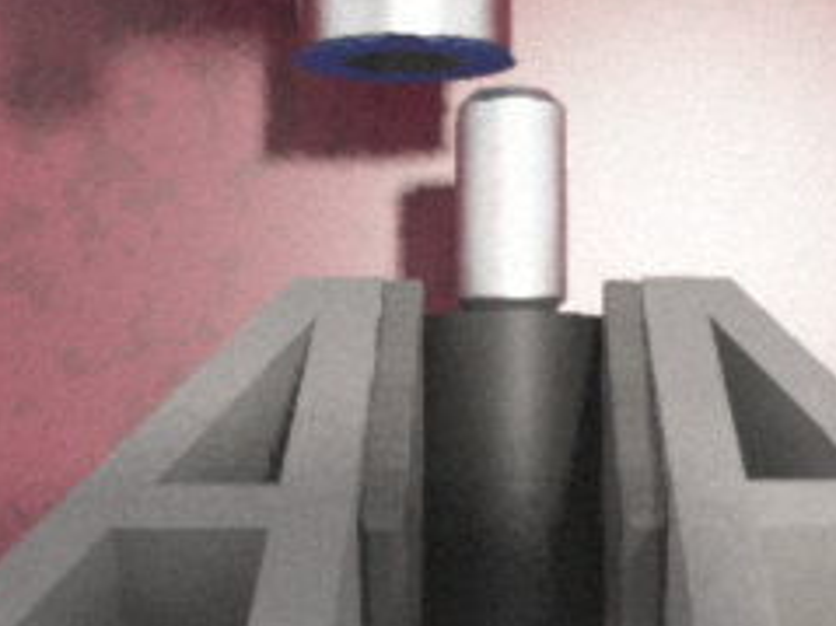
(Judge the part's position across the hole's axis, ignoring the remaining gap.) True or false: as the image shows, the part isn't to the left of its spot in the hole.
True
